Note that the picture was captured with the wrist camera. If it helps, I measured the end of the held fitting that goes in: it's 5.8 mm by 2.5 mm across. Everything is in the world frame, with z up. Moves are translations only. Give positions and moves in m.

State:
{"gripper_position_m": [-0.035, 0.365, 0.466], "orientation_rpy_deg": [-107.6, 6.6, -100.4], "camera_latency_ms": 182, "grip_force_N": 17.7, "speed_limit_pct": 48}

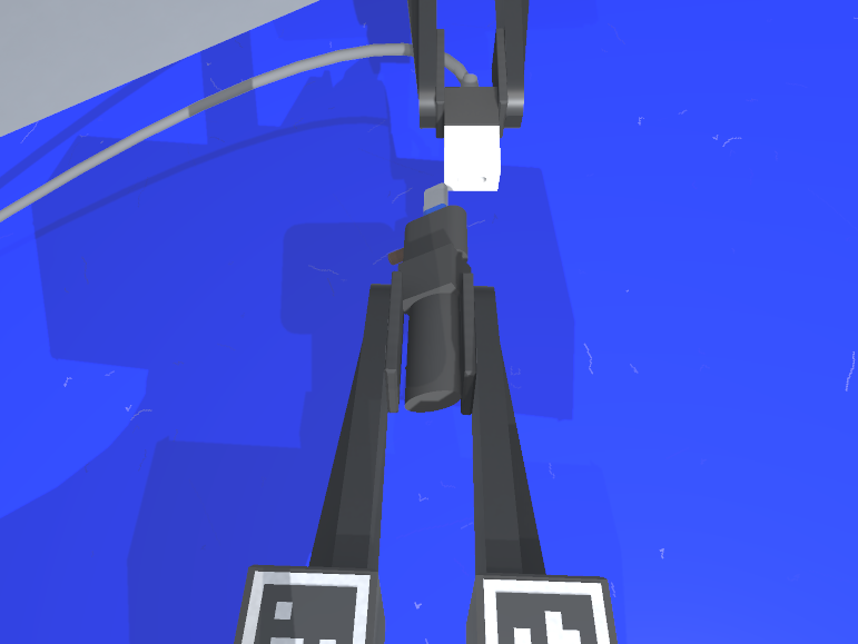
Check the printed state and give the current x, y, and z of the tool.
[-0.035, 0.365, 0.466]
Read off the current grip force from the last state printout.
17.7 N
